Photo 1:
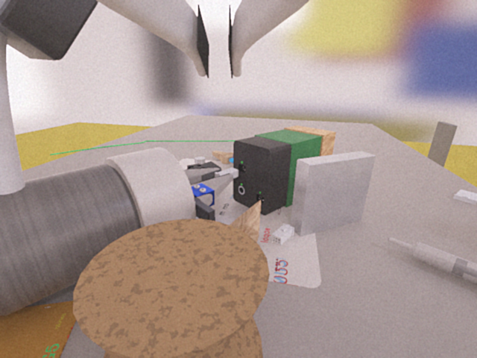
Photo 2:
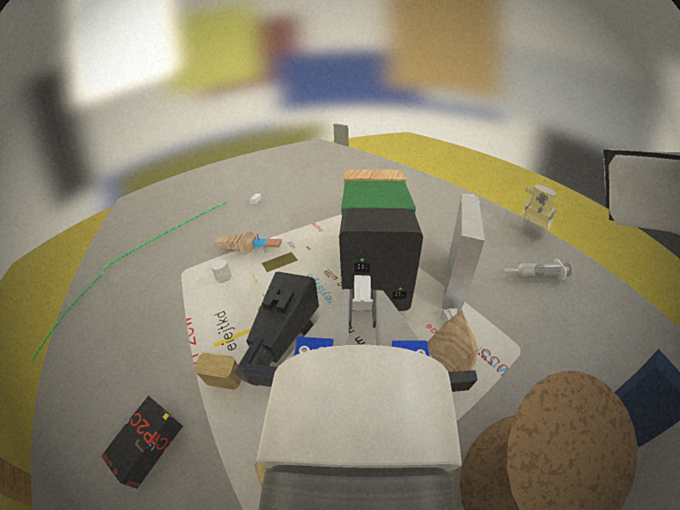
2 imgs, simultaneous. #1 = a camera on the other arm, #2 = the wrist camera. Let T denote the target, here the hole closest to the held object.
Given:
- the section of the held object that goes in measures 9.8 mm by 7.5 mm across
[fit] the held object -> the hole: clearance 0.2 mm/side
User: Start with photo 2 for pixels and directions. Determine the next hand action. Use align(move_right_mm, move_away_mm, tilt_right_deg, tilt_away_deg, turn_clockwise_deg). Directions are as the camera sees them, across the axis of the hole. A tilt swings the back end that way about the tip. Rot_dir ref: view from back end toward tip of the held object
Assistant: align(-0.1, -1.4, -1, -4, -2)
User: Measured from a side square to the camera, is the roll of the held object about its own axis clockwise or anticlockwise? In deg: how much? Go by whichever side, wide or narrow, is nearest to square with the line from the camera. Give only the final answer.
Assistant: clockwise, 3°
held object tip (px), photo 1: (234, 171)
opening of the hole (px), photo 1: (241, 168)
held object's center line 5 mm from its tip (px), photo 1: (231, 173)
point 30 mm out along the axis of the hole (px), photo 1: (219, 175)
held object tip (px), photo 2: (362, 279)
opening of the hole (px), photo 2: (362, 267)
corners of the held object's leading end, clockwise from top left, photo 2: (354, 275), (370, 275), (369, 284), (354, 283)
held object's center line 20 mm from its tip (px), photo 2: (362, 304)
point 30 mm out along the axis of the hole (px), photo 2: (361, 301)
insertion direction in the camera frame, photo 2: [0.07, -0.61, 0.79]
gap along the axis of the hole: 10 mm
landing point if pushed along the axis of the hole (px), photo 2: (362, 269)
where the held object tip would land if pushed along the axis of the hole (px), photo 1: (242, 169)
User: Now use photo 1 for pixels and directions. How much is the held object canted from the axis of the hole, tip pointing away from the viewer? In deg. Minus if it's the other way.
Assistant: -1
